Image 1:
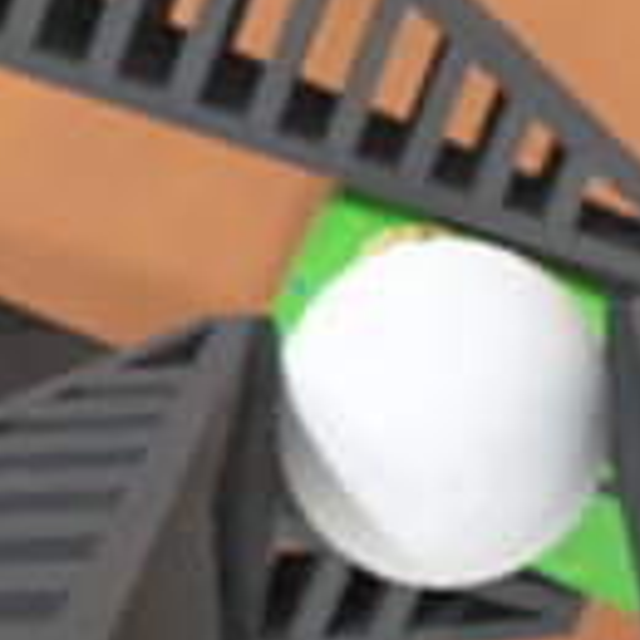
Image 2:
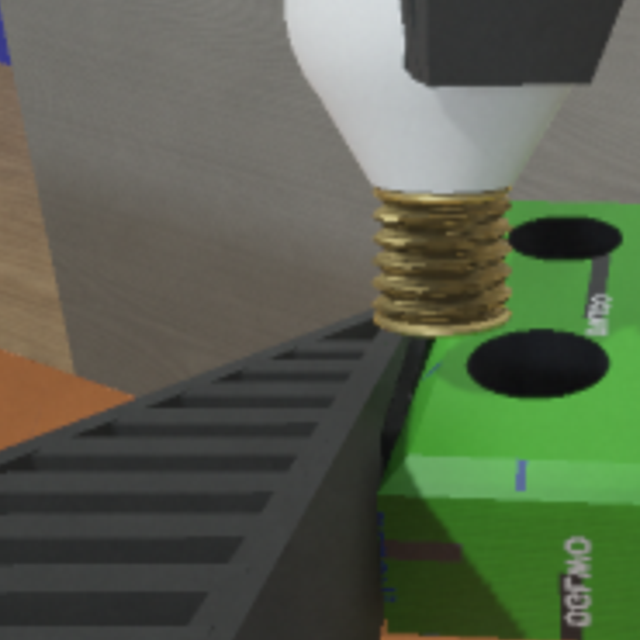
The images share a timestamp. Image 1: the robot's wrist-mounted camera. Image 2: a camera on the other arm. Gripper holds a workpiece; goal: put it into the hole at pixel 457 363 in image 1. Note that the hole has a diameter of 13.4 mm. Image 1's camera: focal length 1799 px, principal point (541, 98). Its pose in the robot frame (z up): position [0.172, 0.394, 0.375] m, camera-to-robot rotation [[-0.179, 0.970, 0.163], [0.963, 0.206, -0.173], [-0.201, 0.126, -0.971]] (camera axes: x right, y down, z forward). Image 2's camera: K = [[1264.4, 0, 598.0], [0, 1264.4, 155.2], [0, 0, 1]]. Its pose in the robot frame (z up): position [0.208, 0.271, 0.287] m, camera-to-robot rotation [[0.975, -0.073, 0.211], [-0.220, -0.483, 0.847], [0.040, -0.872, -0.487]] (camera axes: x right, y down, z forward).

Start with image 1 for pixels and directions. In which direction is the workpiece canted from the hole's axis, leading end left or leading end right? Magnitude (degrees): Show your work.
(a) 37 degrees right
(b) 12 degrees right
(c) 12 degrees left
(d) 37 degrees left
Leading end at (413, 284)
30 mm back along its center line: (449, 426)
If it were straight, that would be at (371, 390)
The difference has a component of 85.1 px right
At about 13.47 px/mm, that's 85.1 / 13.47 = 6.3 mm
Its tail end leans asin(6.3 / 30) = 12° that way, so its leading end points left
So: c
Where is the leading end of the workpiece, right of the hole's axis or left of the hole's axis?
left
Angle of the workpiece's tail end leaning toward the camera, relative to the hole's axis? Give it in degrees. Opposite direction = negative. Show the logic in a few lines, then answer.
Leading end at (413, 284)
30 mm back along its center line: (449, 426)
If it were straight, that would be at (371, 390)
The difference has a component of 14.2 px away from the camera
At about 12.88 px/mm, that's 14.2 / 12.88 = 1.1 mm
Its tail end leans asin(1.1 / 30) = 2° that way, so its leading end points toward the camera
So: -2
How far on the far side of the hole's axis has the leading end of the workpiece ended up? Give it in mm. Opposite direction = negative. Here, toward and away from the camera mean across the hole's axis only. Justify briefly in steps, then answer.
Image 1: leading end at (413, 284), hole at (457, 363)
Image 2: leading end at (442, 320), hole at (538, 362)
Let g be the gap along the axis, d the offset away from image 1's camera, and s the offset to the right in image 1
s ≈ -6.1 mm
In image 1 it looks -5.9 mm out along the axis: 0.31 g + 0.95 d + 0.05 s = -5.9
In image 2 it looks 3.7 mm out along the axis: 0.88 g + 0.02 d + 0.48 s = 3.7
Solving: g = 7.7 mm, d = -8.4 mm
So: -8.4
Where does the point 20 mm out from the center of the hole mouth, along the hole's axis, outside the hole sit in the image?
(438, 435)
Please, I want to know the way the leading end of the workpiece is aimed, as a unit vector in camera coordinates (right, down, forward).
[-0.16, -0.26, 0.95]
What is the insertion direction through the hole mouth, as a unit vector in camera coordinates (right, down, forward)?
[0.03, -0.16, 0.99]
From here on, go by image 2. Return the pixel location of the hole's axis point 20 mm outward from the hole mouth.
(535, 159)
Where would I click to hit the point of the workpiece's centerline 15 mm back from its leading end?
(443, 146)
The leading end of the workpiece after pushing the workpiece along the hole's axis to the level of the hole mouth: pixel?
(445, 400)
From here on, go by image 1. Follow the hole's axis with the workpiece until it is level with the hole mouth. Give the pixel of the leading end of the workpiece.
(422, 262)
